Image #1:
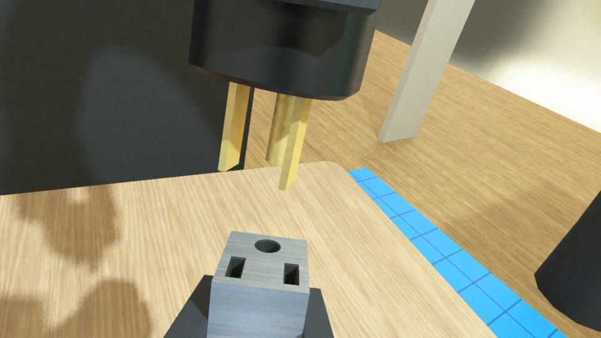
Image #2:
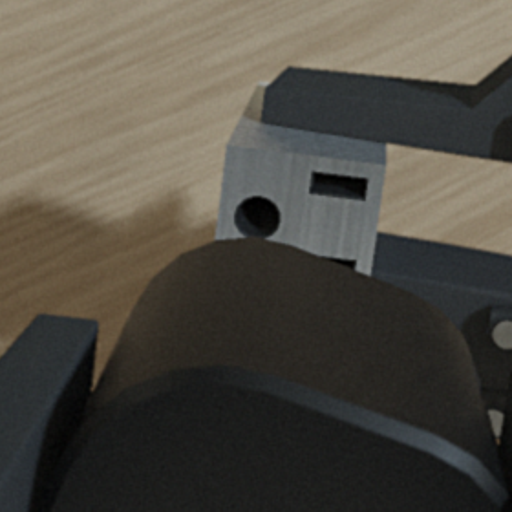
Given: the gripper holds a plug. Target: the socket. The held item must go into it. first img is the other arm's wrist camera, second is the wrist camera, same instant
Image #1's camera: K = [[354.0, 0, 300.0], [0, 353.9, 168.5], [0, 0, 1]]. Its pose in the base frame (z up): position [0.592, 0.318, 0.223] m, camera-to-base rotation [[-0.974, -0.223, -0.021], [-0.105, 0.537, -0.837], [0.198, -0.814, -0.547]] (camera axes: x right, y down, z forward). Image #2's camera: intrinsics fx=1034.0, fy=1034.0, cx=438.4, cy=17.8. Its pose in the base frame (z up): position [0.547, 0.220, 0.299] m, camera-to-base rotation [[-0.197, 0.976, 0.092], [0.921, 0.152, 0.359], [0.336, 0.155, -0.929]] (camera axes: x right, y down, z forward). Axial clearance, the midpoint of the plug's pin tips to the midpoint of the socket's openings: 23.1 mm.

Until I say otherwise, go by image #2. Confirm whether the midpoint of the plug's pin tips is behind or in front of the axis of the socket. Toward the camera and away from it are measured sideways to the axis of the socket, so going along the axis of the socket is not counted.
behind
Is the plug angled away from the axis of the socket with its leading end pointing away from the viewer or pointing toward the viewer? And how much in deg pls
3° away
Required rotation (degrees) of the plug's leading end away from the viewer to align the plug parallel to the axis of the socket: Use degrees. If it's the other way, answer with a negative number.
-3
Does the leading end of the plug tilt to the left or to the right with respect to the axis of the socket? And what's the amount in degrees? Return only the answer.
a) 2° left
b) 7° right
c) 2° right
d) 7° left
a
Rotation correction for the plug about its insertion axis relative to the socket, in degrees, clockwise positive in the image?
-16
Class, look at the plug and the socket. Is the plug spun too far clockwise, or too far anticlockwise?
clockwise
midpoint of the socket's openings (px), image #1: (265, 258)
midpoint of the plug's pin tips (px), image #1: (266, 169)
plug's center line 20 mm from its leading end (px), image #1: (283, 75)
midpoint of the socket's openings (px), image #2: (297, 223)
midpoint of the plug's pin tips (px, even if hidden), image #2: (302, 313)
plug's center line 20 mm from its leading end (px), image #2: (295, 392)
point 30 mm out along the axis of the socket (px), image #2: (275, 318)
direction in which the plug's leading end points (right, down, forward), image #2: [-0.10, -0.13, 0.99]
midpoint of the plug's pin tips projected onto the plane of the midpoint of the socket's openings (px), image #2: (315, 241)
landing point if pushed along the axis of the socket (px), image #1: (254, 263)
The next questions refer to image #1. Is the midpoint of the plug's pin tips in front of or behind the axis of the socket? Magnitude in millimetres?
2.8 mm in front
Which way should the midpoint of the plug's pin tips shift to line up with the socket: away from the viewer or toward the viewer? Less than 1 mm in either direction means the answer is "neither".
away
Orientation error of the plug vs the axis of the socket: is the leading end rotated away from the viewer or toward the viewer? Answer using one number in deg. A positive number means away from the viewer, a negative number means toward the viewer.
2
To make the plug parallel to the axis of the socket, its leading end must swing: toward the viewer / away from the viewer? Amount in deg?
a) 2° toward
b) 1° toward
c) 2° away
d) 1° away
a
